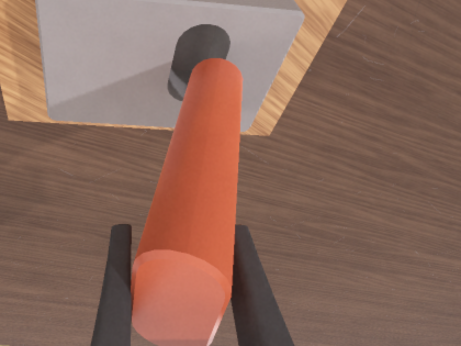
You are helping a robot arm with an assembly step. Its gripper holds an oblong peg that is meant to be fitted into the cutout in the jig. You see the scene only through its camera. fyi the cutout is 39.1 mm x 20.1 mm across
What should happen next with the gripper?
Tilt the oblong peg's rear end 13.0° right and 14.3° farther from the camera, pivoting on its tip. Twist it 3.9° clockwise, as seen from its rear end. Move the oblong peg 0.25 cm left and 0.71 cm closer to the camera. Then push it straight in.
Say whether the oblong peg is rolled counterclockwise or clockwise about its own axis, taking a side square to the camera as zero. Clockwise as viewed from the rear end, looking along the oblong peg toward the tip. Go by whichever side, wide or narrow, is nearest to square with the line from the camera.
Clockwise
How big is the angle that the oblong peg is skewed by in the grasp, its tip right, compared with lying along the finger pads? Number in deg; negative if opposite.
+16.9
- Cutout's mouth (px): (197, 67)
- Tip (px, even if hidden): (211, 101)
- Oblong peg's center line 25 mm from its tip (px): (203, 145)
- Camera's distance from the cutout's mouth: 13.4 cm
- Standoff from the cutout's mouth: 1.24 cm
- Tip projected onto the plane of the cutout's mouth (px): (206, 78)
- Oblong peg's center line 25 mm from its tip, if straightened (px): (224, 157)
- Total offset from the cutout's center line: 0.76 cm
